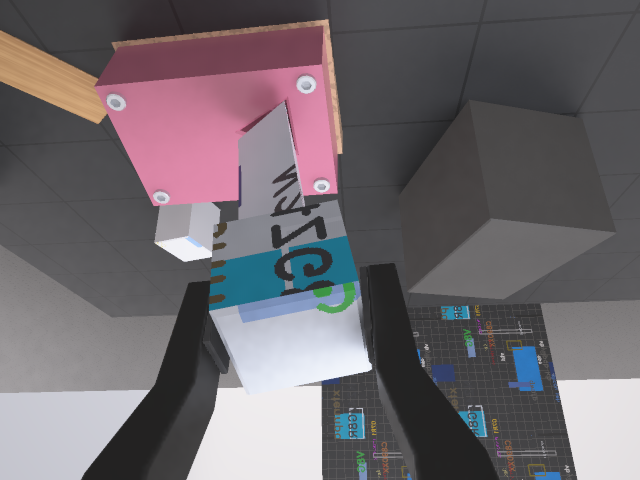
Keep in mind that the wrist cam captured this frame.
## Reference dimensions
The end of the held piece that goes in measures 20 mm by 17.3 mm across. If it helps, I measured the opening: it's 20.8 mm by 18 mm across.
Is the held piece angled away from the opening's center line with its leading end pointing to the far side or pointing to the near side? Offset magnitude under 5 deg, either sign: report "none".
Far side

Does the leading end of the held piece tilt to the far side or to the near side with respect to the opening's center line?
Far side

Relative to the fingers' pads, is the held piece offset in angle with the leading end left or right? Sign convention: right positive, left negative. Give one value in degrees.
-8

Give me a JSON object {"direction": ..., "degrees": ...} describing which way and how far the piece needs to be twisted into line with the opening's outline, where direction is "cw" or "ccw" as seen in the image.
{"direction": "cw", "degrees": 2}

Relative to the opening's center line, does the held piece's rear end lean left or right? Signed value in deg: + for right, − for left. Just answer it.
7

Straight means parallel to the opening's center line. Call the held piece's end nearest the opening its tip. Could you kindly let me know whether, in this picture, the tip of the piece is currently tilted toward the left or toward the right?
The tip is tilted toward the left.

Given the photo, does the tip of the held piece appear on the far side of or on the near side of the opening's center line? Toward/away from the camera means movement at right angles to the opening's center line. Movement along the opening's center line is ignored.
Near side

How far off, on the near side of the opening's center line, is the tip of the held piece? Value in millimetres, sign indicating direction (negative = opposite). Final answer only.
4.7

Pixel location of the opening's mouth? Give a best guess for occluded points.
(273,129)

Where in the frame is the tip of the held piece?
(273,132)

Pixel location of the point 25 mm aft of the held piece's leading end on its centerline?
(277,174)

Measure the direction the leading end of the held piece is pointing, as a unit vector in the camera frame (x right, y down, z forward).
[-0.13, -0.64, 0.76]

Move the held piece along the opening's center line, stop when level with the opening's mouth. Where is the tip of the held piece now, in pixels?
(275,117)

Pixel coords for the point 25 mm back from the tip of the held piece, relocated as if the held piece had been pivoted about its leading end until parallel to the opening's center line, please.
(265,184)

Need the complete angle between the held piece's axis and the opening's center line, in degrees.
12 deg
